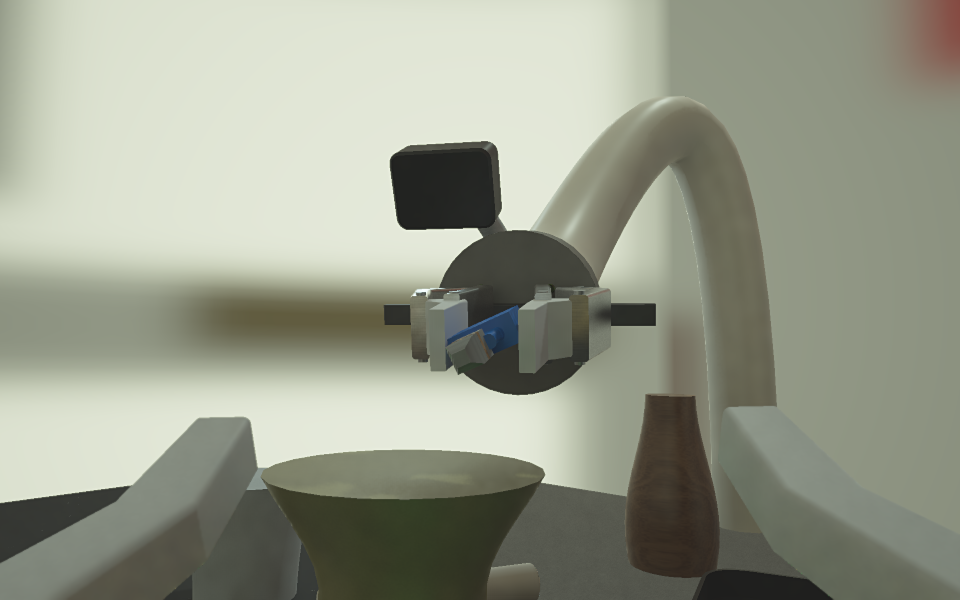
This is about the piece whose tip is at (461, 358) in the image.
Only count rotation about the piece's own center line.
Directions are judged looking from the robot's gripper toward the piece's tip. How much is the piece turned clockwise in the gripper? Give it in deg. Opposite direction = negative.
24

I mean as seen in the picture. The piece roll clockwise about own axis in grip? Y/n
No

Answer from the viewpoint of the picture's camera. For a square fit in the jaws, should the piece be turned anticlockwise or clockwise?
Clockwise
